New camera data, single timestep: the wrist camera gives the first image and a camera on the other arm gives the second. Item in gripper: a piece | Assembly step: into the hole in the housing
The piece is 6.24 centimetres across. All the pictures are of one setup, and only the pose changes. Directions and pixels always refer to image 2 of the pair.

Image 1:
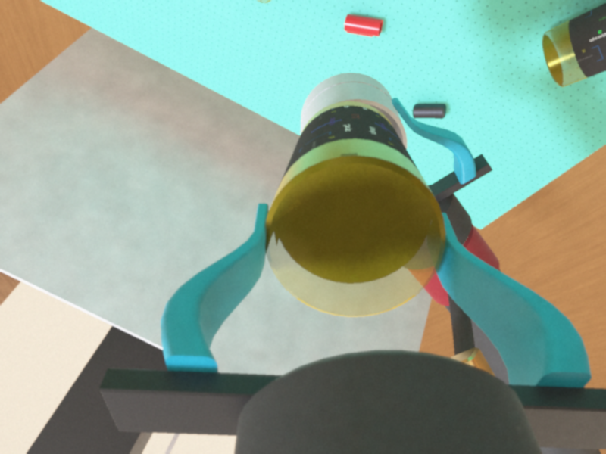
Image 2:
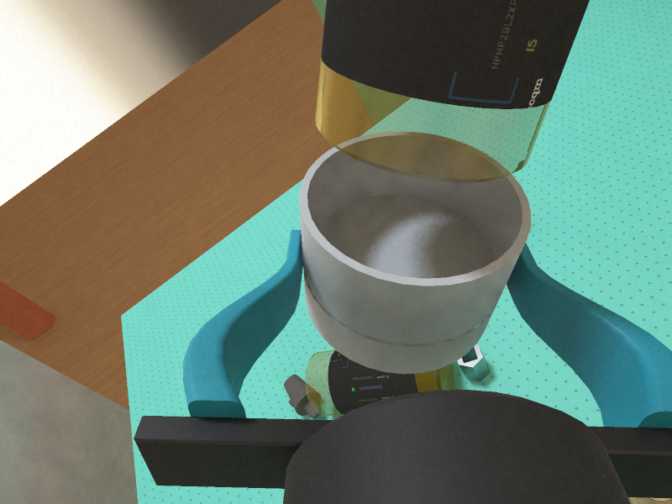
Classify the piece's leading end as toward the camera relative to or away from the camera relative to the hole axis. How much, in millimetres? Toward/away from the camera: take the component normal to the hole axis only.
Away, 8.6 mm
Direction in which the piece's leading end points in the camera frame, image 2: [-0.12, 0.82, 0.56]
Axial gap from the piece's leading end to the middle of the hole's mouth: 15.0 mm

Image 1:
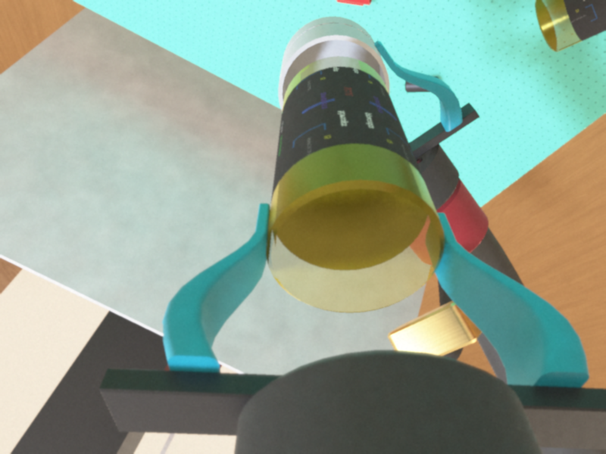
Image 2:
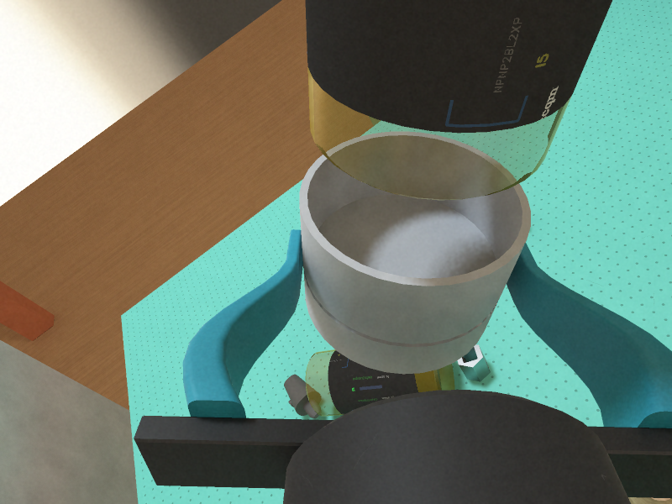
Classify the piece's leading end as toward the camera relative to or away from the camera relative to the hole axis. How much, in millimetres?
0.0 mm
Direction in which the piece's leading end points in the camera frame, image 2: [-0.01, 0.67, 0.74]
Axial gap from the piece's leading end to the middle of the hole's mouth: 24.0 mm

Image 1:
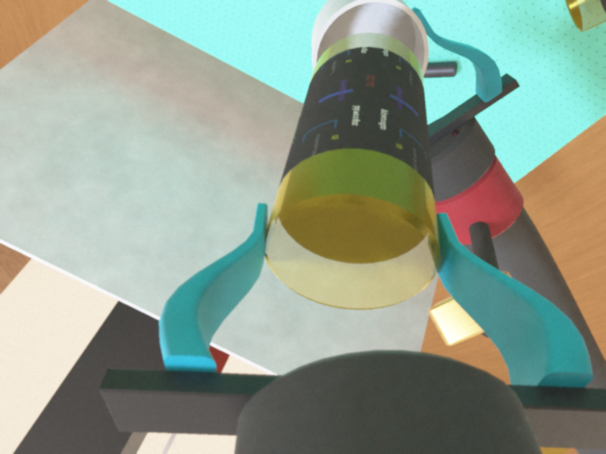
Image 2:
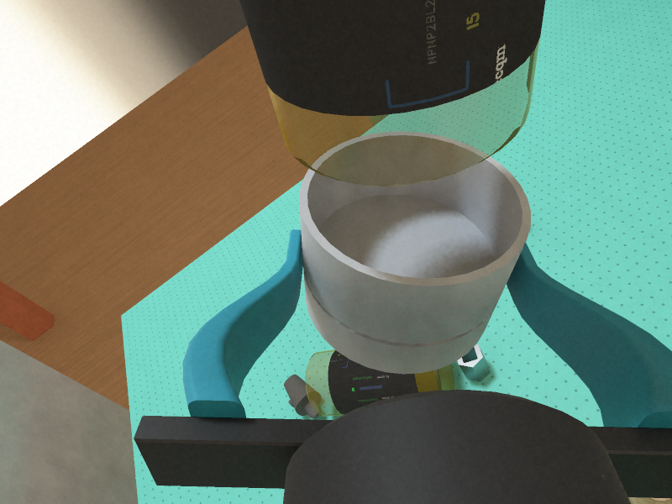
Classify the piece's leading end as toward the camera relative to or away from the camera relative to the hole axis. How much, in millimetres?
Toward, 2.0 mm
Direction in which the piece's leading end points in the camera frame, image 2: [0.18, 0.66, 0.73]
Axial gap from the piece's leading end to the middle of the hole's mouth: 29.2 mm

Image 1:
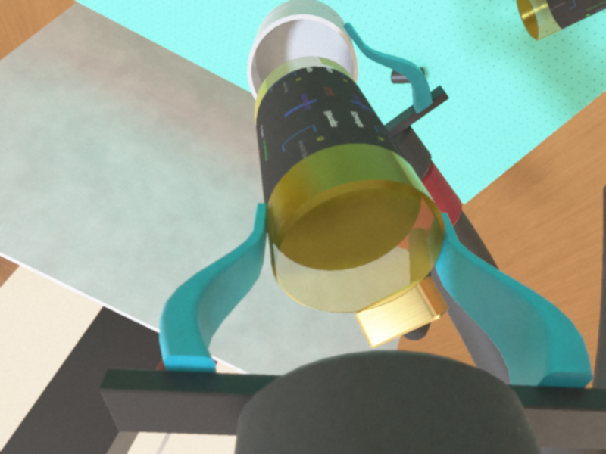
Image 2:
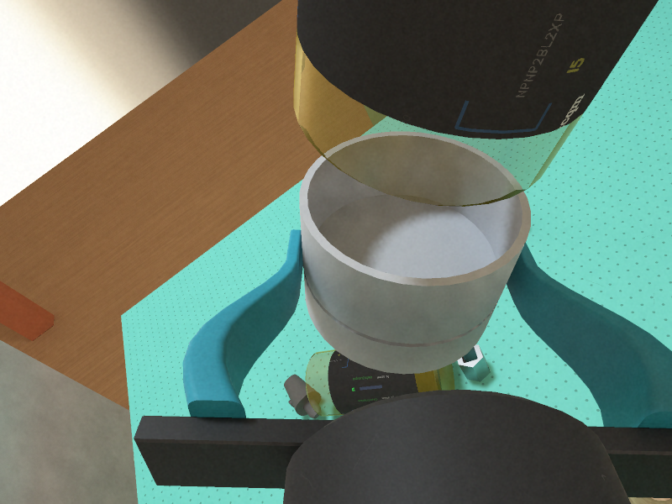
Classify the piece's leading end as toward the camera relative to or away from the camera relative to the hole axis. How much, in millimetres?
Toward, 9.4 mm
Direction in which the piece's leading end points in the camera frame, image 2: [-0.12, 0.59, 0.80]
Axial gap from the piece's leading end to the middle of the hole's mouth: 33.4 mm

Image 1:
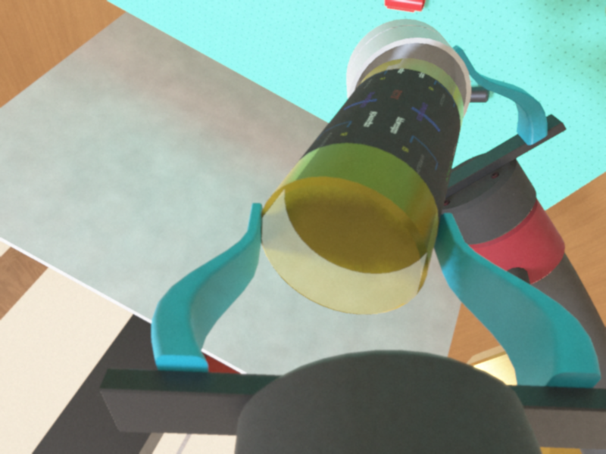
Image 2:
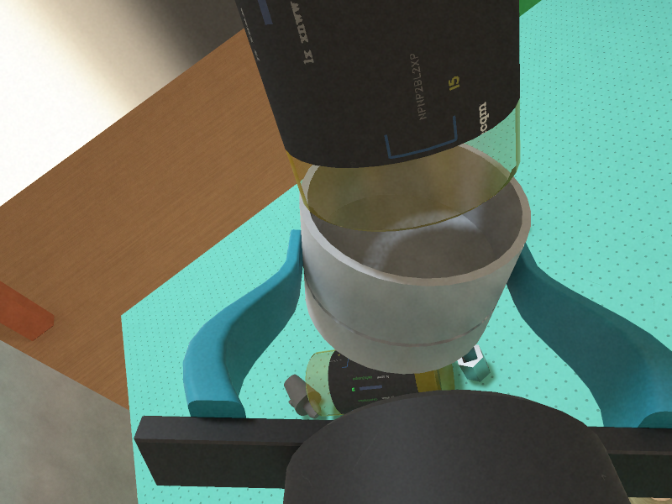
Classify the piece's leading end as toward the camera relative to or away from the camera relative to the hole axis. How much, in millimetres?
Toward, 1.6 mm
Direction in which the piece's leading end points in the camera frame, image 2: [0.24, 0.78, 0.58]
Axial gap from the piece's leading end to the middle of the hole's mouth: 9.8 mm

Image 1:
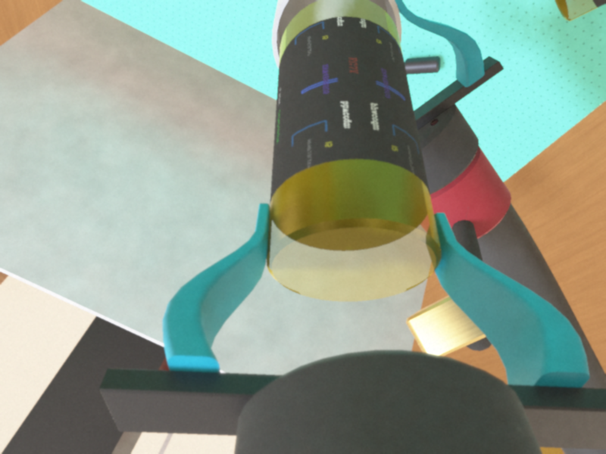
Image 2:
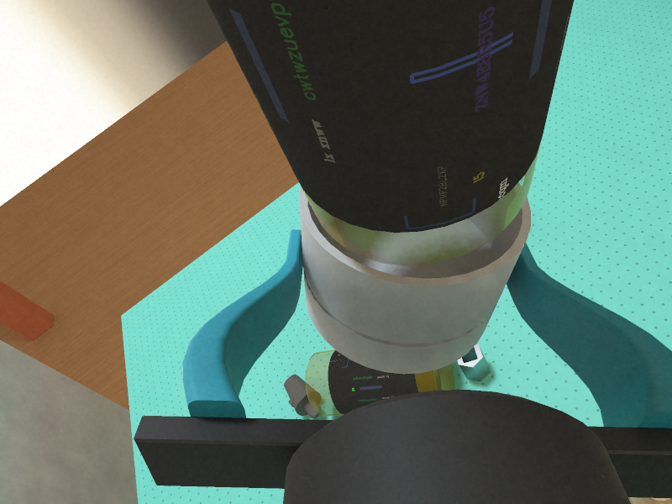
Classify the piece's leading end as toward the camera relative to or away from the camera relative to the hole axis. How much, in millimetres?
Toward, 2.6 mm
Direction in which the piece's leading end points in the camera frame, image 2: [0.23, 0.46, 0.86]
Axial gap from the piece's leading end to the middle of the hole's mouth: 11.4 mm
